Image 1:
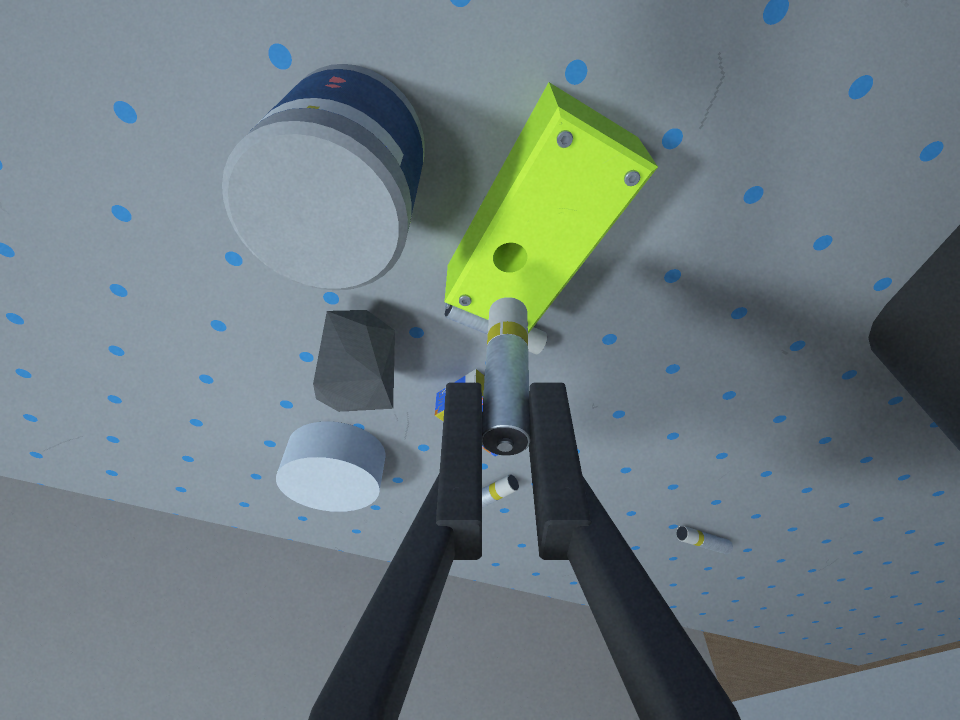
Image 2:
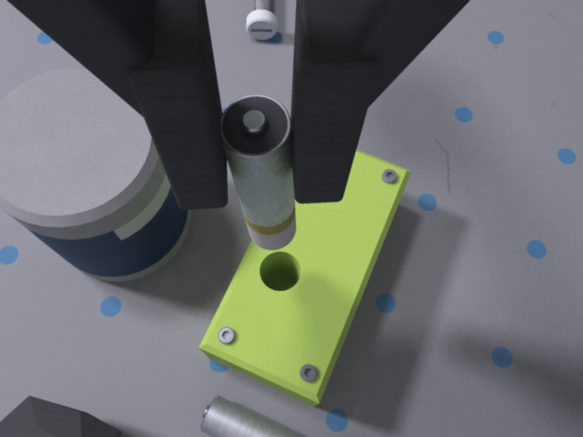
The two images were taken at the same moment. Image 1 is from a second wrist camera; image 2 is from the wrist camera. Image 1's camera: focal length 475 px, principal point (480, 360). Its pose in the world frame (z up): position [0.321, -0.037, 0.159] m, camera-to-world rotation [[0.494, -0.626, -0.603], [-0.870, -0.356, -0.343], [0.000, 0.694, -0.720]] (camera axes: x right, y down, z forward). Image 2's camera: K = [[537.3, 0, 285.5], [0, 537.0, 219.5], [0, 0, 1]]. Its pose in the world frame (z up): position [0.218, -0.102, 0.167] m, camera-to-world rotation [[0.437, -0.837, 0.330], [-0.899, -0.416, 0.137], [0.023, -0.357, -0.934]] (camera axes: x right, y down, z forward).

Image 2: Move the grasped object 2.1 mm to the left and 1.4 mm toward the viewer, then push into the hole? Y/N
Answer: No. That move goes the wrong way. Swing the grasped object's tail end 3° to the right, pivoting on its tip. Move the grasped object 2.1 mm to the right and 1.4 mm toward the viewer. Then slide it straight in.

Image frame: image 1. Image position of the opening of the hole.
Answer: (510, 257)

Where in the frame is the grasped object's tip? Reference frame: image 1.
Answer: (508, 311)

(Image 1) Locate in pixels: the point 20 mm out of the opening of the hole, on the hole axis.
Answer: (513, 294)

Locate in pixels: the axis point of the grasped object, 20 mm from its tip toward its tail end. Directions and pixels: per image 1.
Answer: (507, 362)

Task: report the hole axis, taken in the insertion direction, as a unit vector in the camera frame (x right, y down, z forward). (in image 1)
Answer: [0.00, -0.69, 0.72]

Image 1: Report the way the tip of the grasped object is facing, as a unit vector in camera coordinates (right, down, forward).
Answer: [0.06, -0.69, 0.72]

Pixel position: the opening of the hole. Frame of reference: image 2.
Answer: (280, 271)

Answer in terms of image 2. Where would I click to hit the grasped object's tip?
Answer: (272, 228)

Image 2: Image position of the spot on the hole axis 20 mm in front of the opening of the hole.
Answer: (281, 248)

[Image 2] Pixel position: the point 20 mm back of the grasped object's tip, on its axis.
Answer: (266, 191)

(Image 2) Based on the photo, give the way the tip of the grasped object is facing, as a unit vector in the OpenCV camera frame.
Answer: [0.03, 0.35, 0.93]

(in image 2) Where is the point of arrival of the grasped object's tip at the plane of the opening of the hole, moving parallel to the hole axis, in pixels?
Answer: (272, 265)

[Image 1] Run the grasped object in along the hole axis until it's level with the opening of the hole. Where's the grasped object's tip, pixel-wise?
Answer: (504, 253)

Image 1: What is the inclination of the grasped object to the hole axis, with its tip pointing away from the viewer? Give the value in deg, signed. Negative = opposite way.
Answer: 0

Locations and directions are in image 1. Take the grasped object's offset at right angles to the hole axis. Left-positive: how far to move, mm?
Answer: -1.8 mm

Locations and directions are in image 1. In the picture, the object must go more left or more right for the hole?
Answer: More right

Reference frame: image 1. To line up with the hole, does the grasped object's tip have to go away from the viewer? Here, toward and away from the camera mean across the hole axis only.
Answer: yes

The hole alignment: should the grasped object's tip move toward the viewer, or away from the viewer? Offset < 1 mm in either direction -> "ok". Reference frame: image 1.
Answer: away
